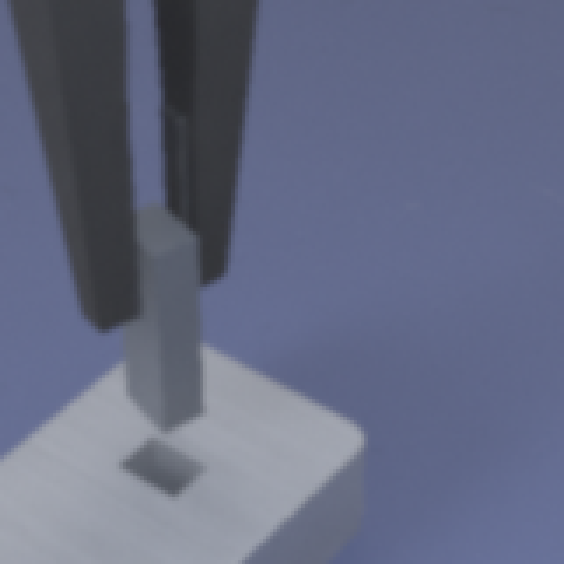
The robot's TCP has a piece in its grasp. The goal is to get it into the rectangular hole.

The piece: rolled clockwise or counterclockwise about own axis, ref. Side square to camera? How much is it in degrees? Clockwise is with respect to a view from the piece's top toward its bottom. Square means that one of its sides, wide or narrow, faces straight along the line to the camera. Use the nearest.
32° counterclockwise
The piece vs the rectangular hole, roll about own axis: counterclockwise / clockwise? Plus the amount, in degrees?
16° clockwise
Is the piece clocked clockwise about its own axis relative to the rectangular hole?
yes
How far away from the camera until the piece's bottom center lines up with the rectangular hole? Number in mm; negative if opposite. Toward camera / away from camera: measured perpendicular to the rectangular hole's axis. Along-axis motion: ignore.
-6.2
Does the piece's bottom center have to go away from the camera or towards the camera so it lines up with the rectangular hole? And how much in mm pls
6.2 mm towards
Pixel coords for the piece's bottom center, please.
(165, 405)
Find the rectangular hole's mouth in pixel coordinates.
(163, 467)
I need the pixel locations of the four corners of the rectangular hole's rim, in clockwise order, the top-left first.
(117, 466), (152, 436), (208, 467), (174, 498)
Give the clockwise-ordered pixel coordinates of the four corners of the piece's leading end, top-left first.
(126, 396), (166, 377), (204, 414), (164, 434)
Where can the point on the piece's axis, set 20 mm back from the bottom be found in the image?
(159, 307)
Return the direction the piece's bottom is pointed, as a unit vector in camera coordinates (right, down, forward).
[0.01, 0.69, 0.72]
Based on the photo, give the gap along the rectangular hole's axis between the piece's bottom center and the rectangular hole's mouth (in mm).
7.4
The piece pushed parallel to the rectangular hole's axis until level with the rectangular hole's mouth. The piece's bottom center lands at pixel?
(167, 439)
